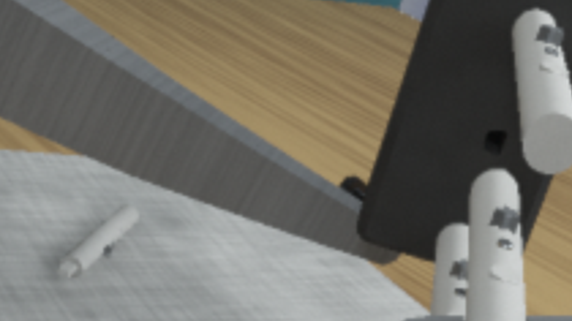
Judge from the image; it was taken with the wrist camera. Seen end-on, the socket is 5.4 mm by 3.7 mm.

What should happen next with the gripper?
It's lined up and straight, so slide it straight in.
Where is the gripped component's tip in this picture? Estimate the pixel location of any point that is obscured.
[494, 179]
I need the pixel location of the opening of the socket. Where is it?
[494, 141]
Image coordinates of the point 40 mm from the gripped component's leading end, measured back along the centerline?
[495, 288]
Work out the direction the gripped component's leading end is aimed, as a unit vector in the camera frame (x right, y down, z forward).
[-0.01, -0.25, 0.97]
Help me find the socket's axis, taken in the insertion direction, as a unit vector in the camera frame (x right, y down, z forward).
[-0.01, -0.25, 0.97]
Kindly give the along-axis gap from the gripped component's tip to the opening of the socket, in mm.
18.9 mm
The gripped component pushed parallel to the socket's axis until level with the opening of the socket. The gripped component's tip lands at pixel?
[493, 141]
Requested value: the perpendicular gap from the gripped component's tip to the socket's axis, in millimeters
0.2 mm
